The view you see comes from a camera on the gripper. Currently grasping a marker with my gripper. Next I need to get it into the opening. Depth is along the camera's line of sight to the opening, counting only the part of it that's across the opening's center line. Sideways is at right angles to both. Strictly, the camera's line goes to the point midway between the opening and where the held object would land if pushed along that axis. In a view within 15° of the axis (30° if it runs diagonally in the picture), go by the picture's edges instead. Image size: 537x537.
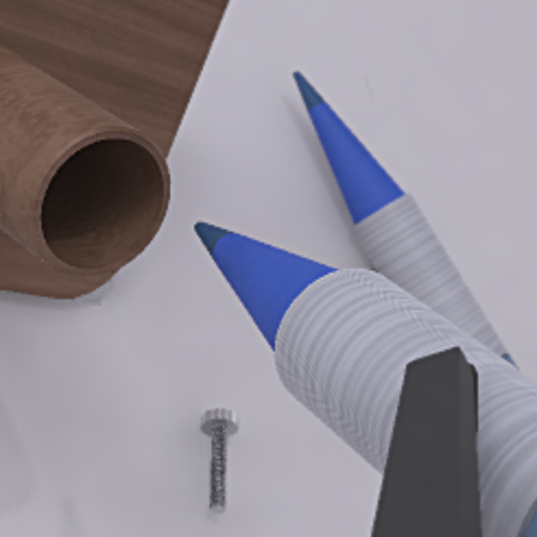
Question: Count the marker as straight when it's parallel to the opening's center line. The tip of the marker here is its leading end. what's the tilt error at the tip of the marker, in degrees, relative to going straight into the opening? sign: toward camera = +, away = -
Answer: -13°
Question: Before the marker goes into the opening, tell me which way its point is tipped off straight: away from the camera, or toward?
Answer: Away
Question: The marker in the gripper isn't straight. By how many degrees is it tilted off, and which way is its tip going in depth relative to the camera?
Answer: 13°, tip away from the camera
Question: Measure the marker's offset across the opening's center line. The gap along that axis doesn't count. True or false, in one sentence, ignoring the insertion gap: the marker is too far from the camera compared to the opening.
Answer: True, it is too far from the camera.
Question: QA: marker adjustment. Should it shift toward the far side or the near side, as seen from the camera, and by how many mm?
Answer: Near side, 13.7 mm
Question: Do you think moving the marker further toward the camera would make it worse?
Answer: No
